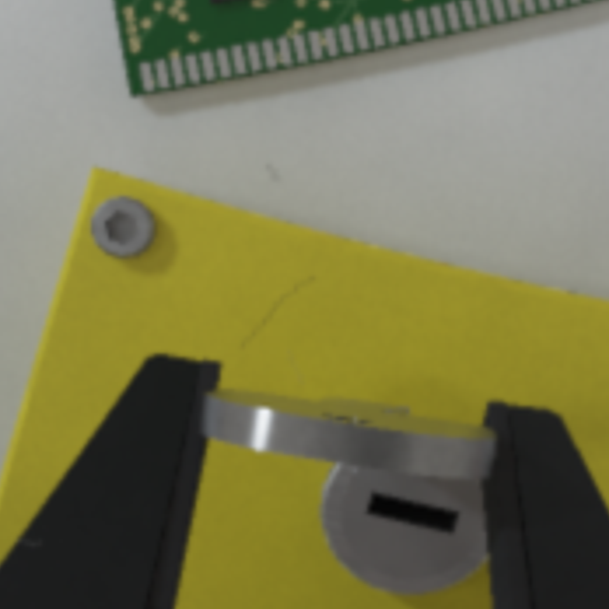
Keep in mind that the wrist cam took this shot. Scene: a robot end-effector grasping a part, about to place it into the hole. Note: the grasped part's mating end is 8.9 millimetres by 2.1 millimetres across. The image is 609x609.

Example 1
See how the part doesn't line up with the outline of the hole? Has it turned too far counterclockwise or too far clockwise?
counterclockwise

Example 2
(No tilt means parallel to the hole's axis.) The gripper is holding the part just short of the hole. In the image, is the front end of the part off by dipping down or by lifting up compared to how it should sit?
down

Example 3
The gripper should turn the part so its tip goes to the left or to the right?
So the tip goes to the left.

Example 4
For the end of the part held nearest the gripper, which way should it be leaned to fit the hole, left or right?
right

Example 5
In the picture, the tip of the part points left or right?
right

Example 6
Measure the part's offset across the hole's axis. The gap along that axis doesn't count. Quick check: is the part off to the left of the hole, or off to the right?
It's off to the left.

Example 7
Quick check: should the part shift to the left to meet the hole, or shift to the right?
It should shift to the right.

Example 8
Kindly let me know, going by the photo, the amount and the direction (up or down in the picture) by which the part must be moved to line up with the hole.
Down, 11.5 mm

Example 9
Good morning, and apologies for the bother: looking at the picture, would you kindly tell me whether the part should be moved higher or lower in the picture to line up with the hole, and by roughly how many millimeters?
Lower, by 11.5 mm
